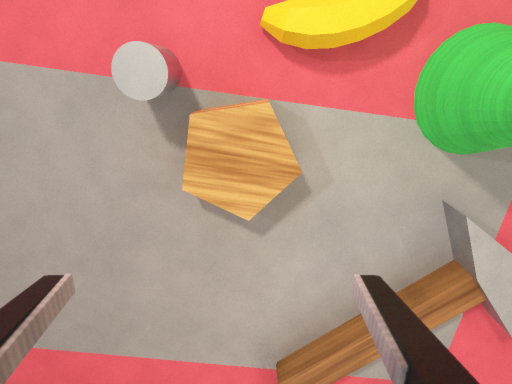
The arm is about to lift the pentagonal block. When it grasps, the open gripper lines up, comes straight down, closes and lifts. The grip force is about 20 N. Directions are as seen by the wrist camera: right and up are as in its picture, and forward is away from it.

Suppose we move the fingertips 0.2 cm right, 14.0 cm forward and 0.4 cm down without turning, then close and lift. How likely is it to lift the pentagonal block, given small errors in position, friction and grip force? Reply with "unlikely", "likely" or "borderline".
unlikely
